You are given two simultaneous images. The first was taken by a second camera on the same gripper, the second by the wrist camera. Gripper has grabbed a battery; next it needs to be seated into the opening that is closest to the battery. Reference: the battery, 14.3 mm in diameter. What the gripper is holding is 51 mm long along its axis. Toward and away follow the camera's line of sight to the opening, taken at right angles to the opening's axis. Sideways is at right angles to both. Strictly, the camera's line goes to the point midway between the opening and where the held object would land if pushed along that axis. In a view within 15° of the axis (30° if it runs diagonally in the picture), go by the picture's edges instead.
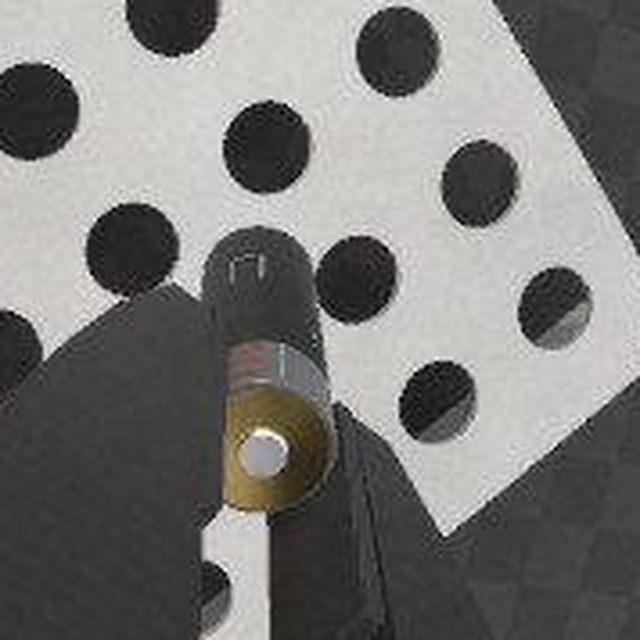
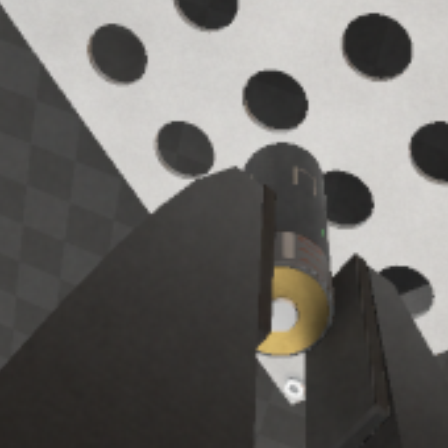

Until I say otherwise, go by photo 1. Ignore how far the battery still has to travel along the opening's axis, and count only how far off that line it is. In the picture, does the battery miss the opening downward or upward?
It misses upward in the picture.
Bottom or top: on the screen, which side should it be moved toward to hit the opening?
bottom
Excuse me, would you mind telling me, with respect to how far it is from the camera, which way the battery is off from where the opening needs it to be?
Too far from the camera
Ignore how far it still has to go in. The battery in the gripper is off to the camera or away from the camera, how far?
Away from the camera, 0.9 mm.
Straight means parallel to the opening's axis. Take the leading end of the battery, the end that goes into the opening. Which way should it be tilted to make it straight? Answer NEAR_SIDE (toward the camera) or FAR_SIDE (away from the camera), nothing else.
NEAR_SIDE
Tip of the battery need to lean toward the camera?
Yes
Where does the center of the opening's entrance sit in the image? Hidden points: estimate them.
(132, 250)
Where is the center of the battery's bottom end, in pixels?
(258, 278)
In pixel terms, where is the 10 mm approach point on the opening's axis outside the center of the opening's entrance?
(147, 259)
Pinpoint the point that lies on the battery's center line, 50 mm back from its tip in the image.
(261, 449)
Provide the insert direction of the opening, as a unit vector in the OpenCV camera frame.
[-0.30, -0.23, 0.93]
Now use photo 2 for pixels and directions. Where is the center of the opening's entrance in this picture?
(376, 48)
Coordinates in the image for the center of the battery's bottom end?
(282, 180)
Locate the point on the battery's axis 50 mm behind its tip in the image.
(279, 311)
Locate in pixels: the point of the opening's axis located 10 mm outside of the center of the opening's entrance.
(365, 64)
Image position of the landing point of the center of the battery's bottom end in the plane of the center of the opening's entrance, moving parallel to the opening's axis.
(359, 63)
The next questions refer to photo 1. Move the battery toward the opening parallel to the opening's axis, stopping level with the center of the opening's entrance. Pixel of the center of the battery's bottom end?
(154, 224)
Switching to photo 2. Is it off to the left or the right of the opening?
left
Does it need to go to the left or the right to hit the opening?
right
